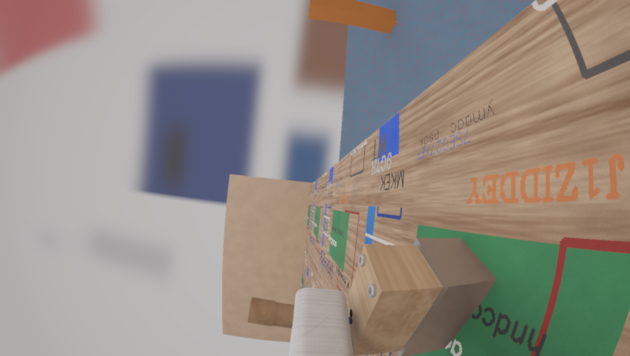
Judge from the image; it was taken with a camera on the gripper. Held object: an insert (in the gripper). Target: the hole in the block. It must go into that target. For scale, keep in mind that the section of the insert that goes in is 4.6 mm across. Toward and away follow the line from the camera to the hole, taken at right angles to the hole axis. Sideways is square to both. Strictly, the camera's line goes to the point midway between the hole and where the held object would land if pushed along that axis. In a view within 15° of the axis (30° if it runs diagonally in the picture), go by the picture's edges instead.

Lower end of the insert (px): [351, 321]
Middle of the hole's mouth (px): [351, 313]
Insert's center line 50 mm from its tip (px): [251, 309]
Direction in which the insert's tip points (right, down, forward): [0.97, 0.21, 0.15]

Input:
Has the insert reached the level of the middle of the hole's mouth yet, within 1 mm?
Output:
Yes
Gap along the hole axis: 0.8 mm
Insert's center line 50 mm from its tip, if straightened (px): [251, 315]
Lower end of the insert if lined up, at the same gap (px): [349, 313]
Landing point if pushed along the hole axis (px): [352, 321]

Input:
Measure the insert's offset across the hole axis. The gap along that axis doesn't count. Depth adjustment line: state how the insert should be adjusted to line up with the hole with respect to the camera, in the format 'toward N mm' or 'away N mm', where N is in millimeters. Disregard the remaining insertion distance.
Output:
away 3.2 mm

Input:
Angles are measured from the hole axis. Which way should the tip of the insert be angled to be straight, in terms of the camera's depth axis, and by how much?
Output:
Toward the camera, 6°

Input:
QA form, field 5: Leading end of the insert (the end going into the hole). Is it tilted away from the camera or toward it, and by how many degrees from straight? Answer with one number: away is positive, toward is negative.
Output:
6°

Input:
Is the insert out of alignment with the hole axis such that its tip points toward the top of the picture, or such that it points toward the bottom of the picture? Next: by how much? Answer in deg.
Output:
Down, 3°

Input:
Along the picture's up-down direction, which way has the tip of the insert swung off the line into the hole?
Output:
Downward
